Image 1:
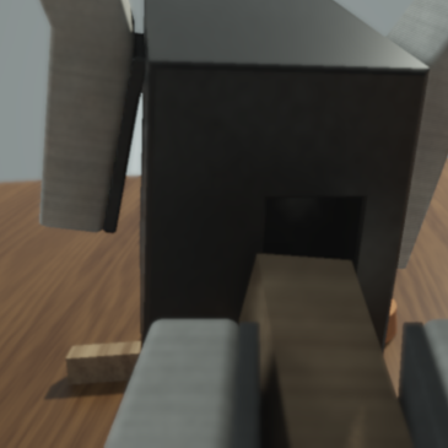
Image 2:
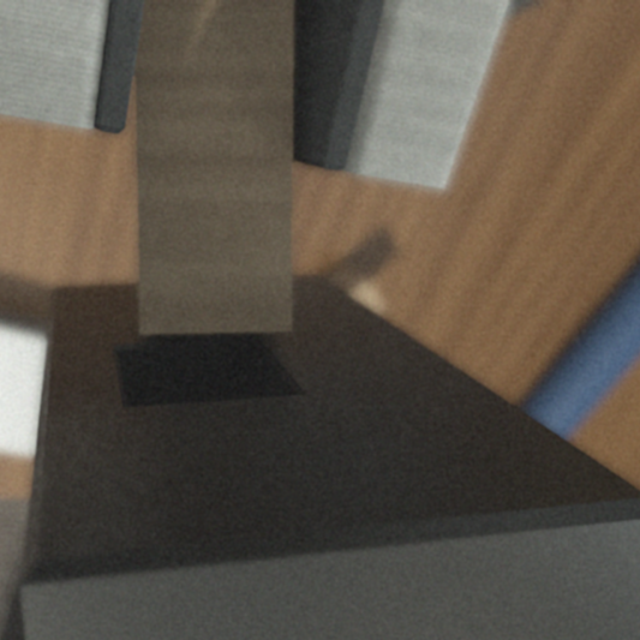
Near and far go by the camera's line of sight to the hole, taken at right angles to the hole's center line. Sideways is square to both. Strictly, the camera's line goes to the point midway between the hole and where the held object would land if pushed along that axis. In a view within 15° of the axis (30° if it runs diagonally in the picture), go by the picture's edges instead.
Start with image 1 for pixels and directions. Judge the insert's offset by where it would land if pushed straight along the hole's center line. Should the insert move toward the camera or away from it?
toward
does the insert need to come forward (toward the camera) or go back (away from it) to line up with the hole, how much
forward, 4.1 mm
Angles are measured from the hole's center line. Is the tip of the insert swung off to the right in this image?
Yes.
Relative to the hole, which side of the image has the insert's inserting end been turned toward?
Right
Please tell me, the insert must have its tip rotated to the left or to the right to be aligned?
To the left.
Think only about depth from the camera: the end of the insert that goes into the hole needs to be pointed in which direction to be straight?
Away from the camera
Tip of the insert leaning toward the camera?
Yes
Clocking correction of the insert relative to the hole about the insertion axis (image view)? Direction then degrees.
CCW 6 deg
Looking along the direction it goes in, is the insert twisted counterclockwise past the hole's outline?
No.
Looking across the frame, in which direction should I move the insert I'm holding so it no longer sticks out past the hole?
To the right.
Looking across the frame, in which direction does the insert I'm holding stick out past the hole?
To the left.
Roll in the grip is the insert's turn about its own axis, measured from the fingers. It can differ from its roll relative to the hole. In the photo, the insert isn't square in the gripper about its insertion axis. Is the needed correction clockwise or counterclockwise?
Counterclockwise
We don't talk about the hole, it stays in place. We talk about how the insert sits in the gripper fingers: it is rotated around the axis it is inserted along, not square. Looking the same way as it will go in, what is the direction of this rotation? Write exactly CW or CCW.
CW
